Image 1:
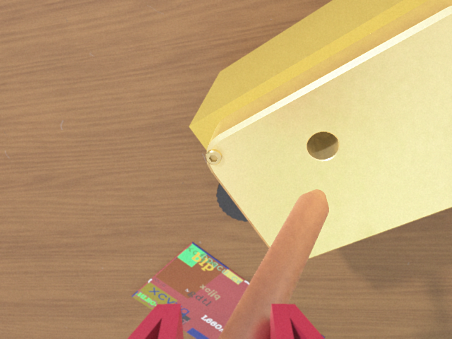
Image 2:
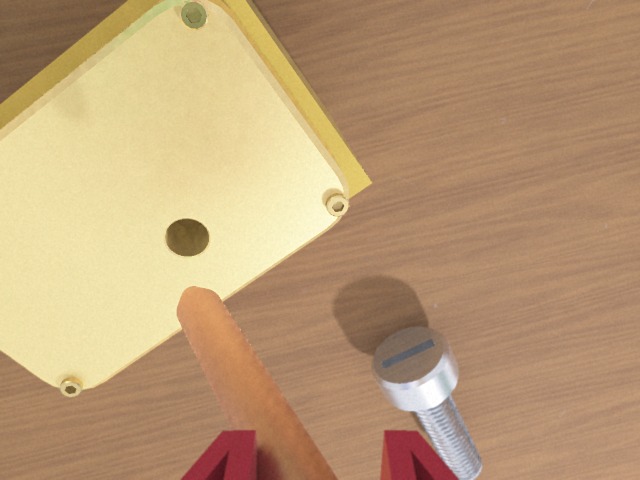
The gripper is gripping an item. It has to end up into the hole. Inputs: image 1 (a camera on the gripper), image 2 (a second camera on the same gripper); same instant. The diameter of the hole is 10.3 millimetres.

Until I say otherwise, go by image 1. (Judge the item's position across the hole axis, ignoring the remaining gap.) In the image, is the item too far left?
Yes

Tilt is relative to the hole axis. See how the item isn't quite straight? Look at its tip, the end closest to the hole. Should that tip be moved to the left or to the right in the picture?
Left

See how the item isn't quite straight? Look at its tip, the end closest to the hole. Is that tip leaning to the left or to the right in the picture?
Right

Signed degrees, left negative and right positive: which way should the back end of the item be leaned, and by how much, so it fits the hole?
+18°

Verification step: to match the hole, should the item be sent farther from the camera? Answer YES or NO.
NO

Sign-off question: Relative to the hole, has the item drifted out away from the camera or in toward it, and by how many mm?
Out away from the camera, 0.9 mm
